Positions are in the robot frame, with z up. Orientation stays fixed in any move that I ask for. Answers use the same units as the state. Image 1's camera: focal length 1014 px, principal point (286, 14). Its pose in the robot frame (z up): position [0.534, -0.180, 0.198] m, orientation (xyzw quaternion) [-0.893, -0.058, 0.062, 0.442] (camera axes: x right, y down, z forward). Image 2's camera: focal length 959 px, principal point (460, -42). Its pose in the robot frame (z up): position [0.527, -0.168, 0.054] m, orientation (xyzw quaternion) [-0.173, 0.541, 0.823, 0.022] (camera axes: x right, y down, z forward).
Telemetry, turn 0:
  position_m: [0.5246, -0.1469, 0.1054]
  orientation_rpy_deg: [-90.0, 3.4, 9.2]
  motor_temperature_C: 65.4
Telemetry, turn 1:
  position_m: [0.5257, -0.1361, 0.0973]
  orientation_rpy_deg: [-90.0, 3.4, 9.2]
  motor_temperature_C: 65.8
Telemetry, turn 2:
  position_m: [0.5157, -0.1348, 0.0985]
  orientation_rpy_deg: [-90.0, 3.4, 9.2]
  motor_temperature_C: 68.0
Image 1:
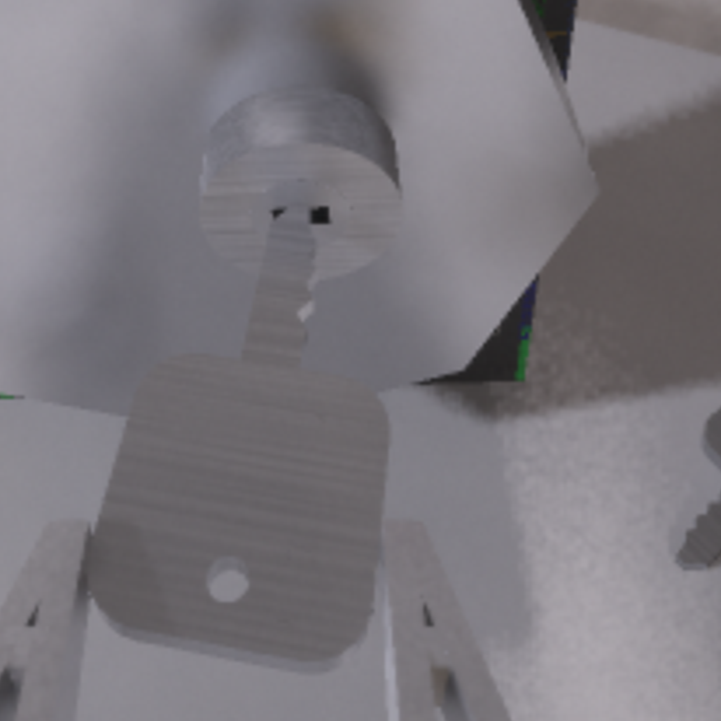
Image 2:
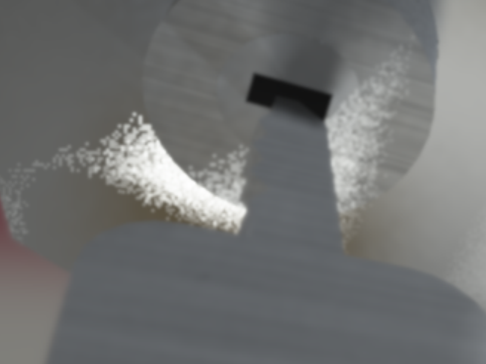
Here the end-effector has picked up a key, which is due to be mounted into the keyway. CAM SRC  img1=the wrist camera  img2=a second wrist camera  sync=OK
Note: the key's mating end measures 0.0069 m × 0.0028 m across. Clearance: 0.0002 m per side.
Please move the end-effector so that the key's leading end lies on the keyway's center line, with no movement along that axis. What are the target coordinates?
[0.5155, -0.1348, 0.0972]
